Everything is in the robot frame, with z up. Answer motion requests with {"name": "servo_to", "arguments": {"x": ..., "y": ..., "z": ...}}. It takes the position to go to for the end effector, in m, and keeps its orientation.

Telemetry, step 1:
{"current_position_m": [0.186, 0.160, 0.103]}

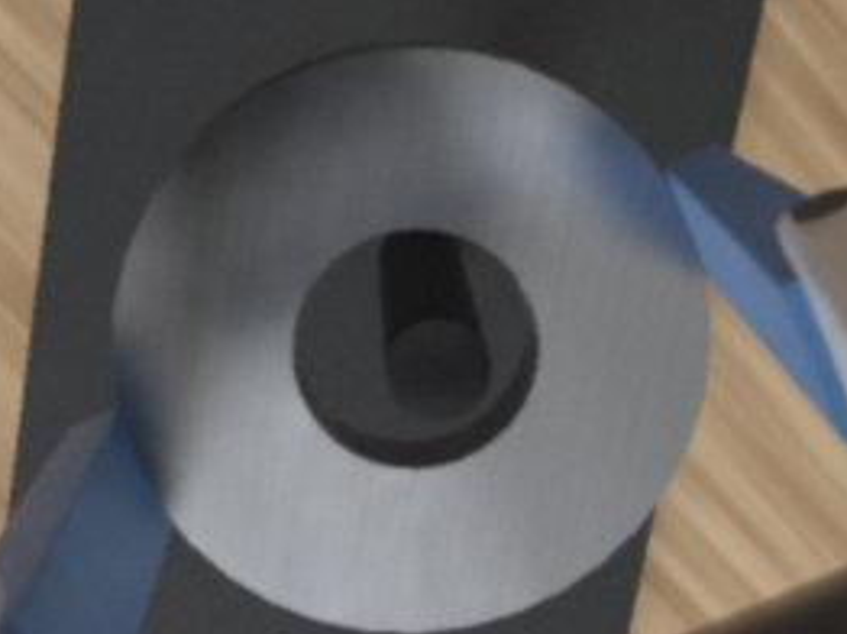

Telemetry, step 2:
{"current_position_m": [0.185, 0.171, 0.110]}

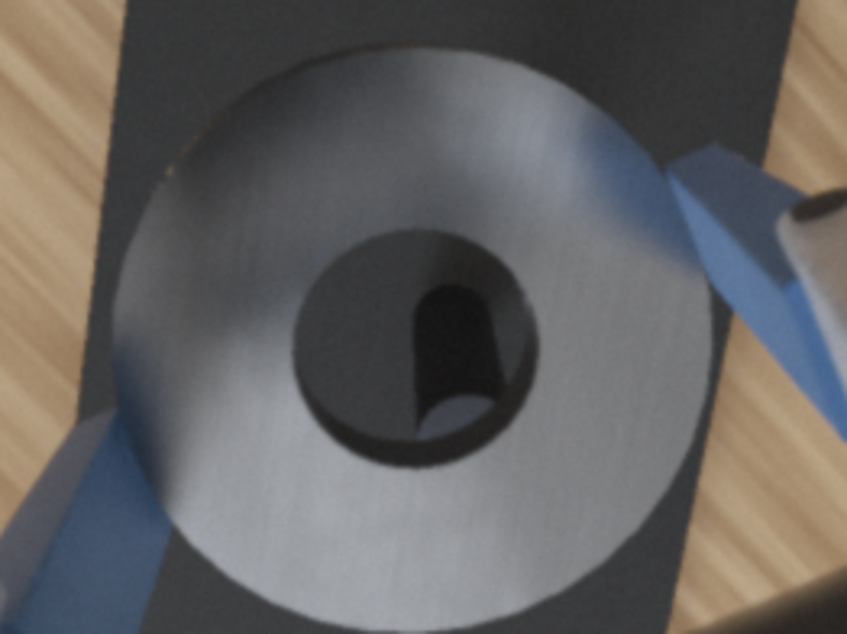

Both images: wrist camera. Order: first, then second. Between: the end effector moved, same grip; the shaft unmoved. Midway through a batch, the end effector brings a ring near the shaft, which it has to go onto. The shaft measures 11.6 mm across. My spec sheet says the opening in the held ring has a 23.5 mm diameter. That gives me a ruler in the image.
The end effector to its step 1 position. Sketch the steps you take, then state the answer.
Now at [0.185, 0.171, 0.110]
Move by [0.001, -0.011, -0.007]
x: 0.185 + 0.001 = 0.186
y: 0.171 - 0.011 = 0.160
z: 0.110 - 0.007 = 0.103
Final answer: {"name": "servo_to", "arguments": {"x": 0.186, "y": 0.160, "z": 0.103}}

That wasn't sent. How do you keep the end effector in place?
{"name": "servo_to", "arguments": {"x": 0.185, "y": 0.171, "z": 0.110}}
